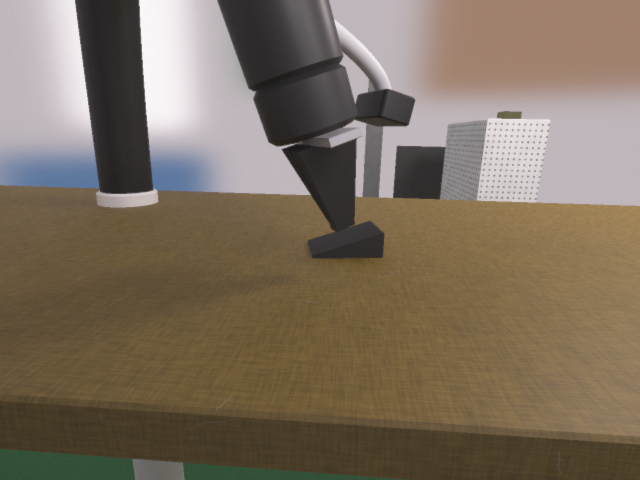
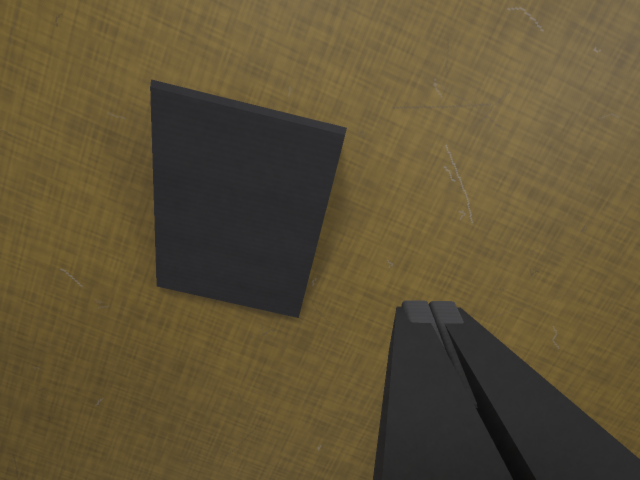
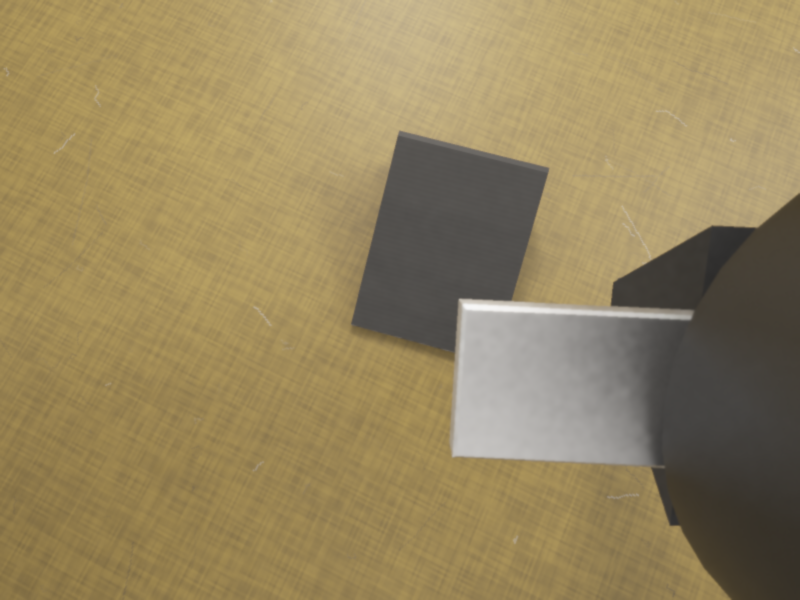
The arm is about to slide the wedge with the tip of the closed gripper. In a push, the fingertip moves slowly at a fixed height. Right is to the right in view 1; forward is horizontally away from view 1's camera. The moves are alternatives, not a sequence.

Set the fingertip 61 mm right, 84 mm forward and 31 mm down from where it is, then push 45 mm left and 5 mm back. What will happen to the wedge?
It slides, and turns counterclockwise by about 30° (seen from above).

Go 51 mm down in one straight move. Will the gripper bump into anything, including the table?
Yes.

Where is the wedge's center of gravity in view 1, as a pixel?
(352, 241)

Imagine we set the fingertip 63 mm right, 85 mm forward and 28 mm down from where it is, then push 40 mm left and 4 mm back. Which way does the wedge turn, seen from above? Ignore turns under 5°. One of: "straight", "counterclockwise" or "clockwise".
counterclockwise

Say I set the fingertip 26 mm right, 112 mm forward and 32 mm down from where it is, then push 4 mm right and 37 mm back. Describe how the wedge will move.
It slides, and turns clockwise by about 15° (seen from above).

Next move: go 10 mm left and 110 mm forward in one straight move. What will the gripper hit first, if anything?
Nothing

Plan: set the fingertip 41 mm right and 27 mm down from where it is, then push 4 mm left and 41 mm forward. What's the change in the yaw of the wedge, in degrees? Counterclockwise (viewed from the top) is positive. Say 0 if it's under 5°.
14
